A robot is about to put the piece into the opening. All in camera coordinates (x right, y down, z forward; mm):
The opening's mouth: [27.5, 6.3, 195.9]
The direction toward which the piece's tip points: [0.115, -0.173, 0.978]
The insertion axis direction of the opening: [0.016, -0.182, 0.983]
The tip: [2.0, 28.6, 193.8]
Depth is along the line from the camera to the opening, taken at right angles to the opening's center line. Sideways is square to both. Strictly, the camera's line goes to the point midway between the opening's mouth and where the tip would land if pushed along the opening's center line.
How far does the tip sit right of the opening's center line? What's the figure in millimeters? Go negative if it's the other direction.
-29
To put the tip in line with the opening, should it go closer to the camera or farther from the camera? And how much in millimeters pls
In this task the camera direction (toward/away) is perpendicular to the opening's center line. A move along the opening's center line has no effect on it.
closer, 16 mm
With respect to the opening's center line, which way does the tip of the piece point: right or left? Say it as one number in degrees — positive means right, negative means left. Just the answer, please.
5
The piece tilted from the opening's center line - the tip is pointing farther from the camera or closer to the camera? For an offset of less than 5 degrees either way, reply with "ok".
ok
